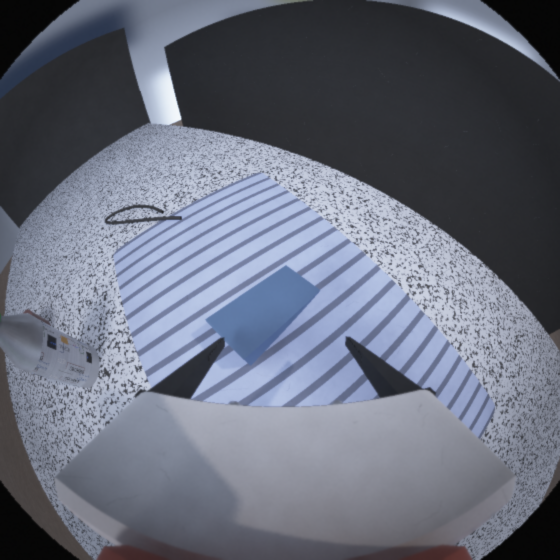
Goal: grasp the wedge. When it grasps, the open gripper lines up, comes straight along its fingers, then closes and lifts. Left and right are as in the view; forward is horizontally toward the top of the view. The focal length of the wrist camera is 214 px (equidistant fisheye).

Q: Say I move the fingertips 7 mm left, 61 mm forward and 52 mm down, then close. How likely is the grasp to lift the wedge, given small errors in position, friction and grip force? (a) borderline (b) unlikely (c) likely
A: b

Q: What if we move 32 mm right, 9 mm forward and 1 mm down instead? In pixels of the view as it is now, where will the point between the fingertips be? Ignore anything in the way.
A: (325, 330)

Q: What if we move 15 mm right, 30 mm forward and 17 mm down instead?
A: (302, 314)

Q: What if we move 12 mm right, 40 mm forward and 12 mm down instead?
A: (297, 301)
